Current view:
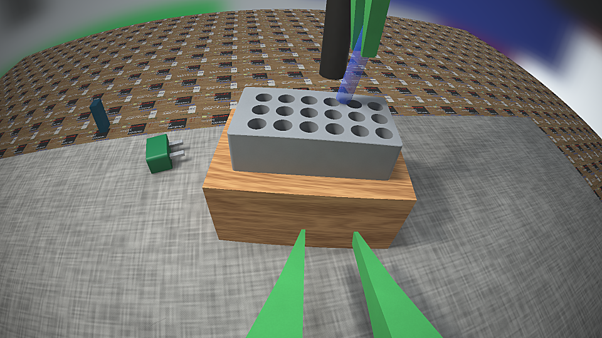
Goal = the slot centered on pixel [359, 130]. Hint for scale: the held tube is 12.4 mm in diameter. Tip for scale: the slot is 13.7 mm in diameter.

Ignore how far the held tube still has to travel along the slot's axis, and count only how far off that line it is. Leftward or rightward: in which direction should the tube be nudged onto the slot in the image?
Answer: Rightward
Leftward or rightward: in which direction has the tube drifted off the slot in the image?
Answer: Leftward
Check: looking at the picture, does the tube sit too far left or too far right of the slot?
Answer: Too far left
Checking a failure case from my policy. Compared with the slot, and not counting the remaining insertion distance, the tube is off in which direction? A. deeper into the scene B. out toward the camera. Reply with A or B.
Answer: A
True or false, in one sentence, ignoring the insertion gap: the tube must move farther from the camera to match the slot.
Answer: False, it must not move farther from the camera.
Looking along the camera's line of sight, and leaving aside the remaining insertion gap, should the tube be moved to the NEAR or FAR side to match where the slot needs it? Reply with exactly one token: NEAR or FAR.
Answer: NEAR
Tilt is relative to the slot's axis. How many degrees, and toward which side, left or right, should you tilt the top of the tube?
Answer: 10 degrees, left
